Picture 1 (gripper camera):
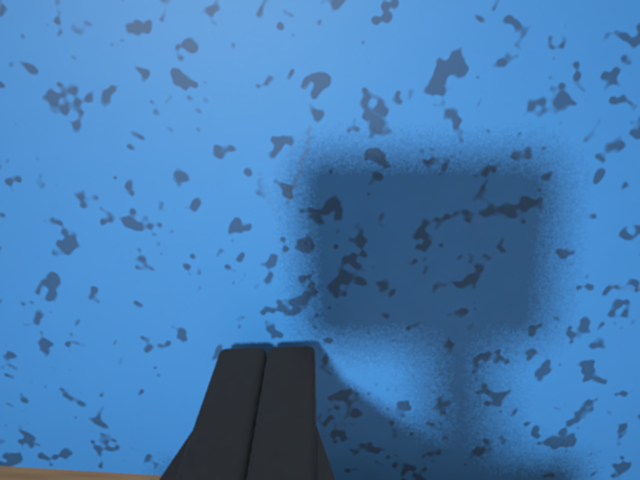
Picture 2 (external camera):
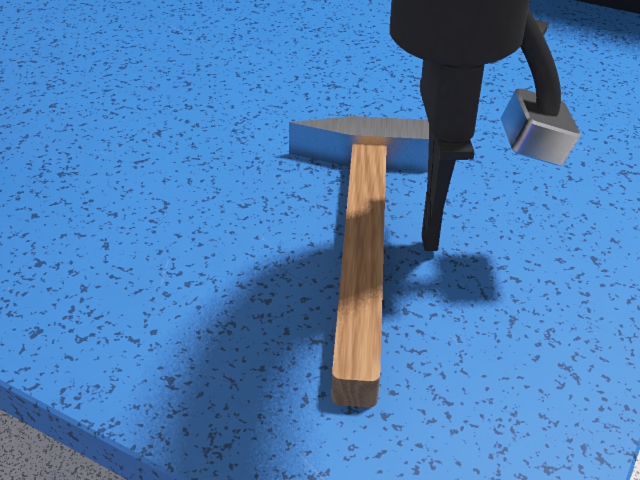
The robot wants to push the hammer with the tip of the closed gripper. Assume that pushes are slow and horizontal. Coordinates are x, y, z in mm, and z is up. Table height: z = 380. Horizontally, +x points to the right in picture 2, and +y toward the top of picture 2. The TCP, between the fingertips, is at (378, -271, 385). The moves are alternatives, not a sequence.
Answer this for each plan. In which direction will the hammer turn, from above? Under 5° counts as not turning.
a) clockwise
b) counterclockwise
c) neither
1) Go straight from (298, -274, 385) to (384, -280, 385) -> b
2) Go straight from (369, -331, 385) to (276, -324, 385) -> a
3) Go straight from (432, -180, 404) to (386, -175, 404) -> c
